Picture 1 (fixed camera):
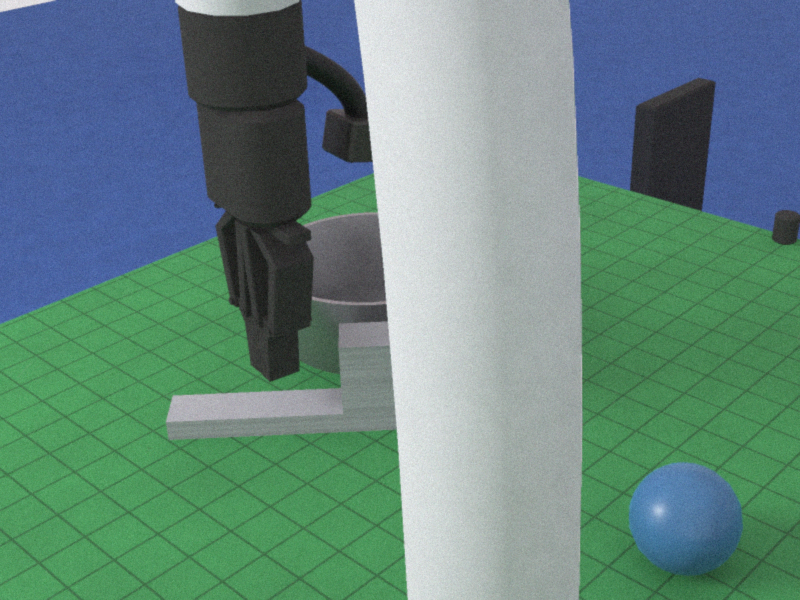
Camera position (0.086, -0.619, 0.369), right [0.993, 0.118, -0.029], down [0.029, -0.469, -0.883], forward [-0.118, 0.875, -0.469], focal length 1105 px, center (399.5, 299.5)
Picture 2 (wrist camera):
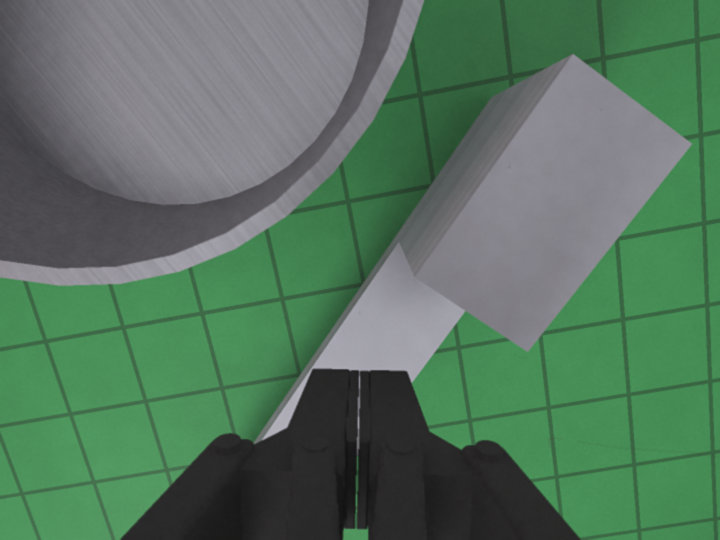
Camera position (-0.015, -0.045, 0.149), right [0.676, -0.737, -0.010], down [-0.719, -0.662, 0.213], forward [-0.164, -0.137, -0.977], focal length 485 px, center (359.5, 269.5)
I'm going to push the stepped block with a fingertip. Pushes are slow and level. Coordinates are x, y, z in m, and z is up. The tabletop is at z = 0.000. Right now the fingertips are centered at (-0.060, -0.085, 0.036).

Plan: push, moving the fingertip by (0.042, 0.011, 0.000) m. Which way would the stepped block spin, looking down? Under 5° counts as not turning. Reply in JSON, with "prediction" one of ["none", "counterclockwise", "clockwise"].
{"prediction": "none"}
